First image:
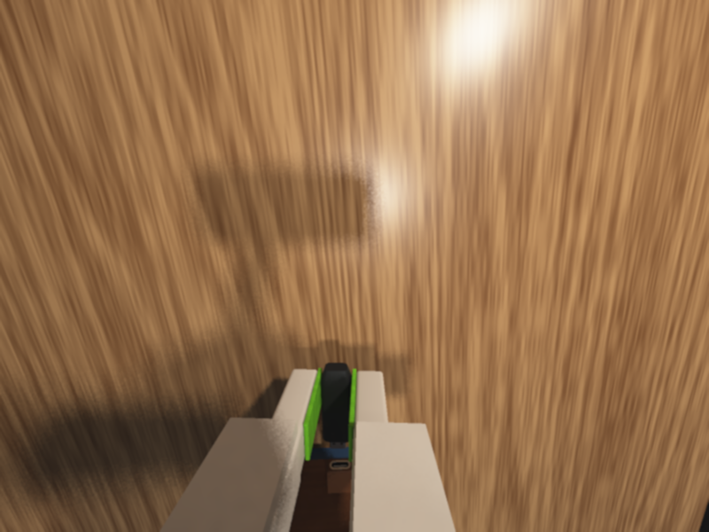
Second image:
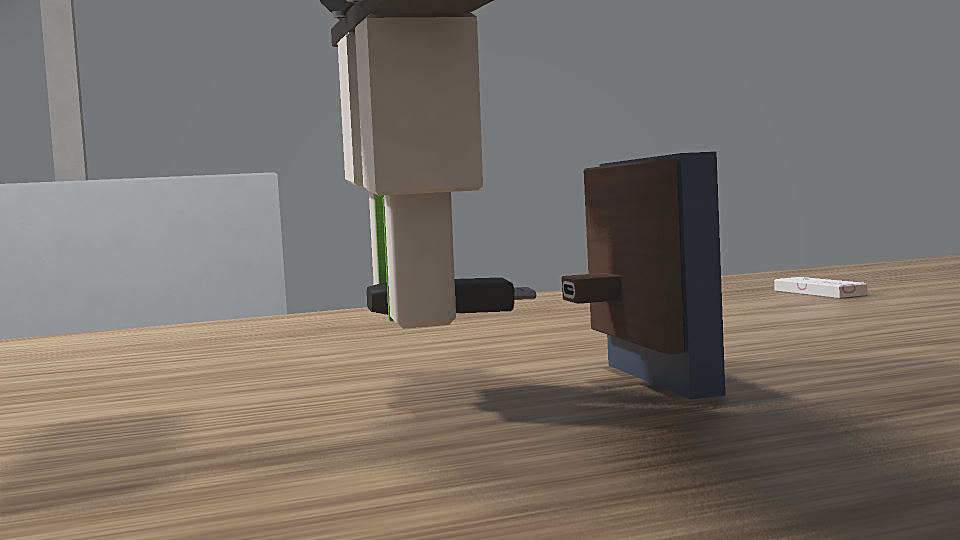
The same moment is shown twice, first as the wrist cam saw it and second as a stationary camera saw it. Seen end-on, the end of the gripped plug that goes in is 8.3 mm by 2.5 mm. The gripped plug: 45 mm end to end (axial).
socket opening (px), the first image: (340,464)
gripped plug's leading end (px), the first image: (338,446)
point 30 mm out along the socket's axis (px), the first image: (339,413)
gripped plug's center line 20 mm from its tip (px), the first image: (337,413)
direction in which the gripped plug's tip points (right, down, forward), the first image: [0.00, 0.96, 0.27]
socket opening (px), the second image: (568,289)
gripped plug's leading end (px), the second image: (532,293)
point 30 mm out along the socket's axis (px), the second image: (464,297)
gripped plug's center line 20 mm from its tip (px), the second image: (461,295)
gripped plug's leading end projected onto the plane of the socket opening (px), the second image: (569,290)
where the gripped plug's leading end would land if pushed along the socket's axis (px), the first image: (338,464)
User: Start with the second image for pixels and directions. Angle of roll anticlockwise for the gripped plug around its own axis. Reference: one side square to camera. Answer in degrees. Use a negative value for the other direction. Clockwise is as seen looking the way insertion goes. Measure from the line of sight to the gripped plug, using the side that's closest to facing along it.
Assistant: -9.7
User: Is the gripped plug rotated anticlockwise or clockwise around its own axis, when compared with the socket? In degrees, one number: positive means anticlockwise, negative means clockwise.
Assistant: -4.5
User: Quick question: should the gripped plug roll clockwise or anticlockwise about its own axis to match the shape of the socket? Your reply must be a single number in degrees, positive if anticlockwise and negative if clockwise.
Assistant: 4.5
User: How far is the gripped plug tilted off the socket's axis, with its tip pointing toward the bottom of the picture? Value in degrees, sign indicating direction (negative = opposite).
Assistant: 2.2
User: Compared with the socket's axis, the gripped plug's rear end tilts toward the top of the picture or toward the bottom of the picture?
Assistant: up
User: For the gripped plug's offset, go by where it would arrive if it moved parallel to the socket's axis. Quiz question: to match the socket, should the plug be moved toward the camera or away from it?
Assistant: Away from it
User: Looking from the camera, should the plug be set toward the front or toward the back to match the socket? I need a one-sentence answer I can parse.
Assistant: It should be set toward the back.
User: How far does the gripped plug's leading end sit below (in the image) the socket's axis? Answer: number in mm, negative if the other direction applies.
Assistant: 0
